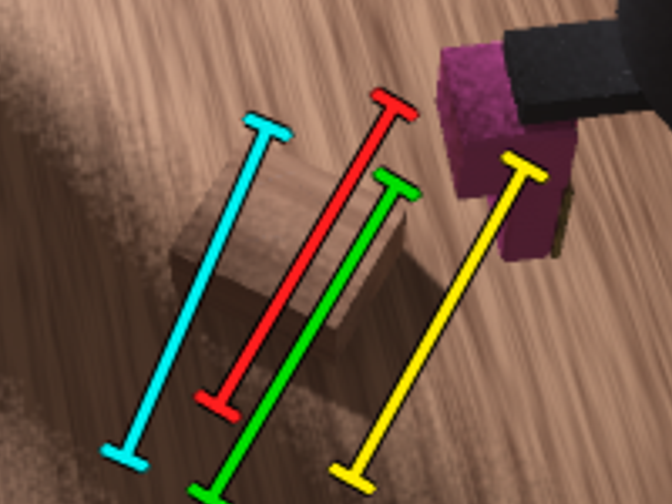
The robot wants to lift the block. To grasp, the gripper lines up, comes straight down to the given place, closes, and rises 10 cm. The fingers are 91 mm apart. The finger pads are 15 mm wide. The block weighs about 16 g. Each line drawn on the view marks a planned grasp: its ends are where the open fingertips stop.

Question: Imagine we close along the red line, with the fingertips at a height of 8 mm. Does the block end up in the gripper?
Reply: Yes
